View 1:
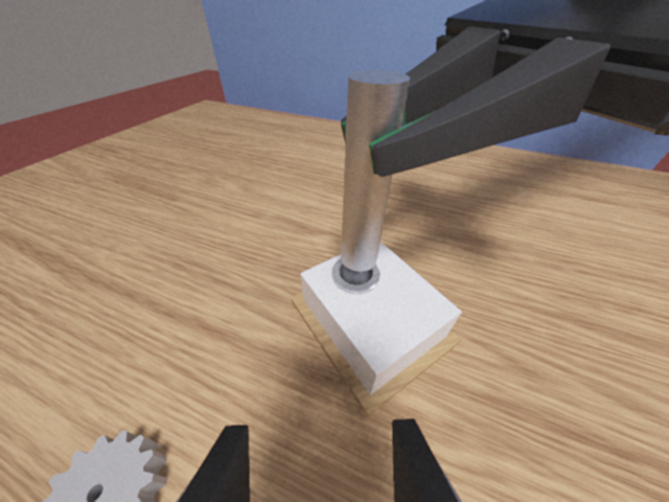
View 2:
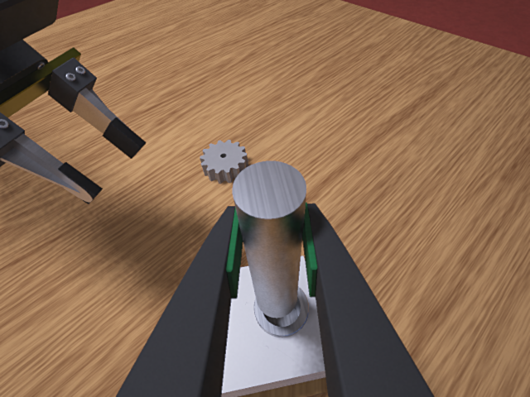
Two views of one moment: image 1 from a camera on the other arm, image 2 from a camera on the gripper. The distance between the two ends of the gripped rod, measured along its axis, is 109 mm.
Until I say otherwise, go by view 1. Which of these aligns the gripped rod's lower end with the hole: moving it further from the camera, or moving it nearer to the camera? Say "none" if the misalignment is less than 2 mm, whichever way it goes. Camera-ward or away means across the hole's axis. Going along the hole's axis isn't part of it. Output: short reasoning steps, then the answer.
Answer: View 1: tip at (358, 257), hole at (355, 271)
View 2: tip at (276, 296), hole at (281, 306)
Let g be the gap along the axis, d the offset away from view 1's camera, and s the offset to the right in view 1
s ≈ 1.1 mm
In view 1 it looks 10.1 mm out along the axis: 0.66 g + 0.75 d = 10.1
In view 2 it looks -2.7 mm across the axis (right is positive): 0.85 d - 0.53 s = -2.7
Solving: g = 18.1 mm, d = -2.5 mm
=> Further
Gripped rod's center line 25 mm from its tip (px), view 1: (361, 230)
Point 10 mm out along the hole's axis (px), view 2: (281, 301)
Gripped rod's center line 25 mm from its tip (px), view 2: (275, 280)
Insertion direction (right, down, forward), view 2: [0.05, 0.62, 0.78]
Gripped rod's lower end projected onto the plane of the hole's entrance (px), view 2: (277, 305)
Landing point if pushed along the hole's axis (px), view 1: (357, 274)
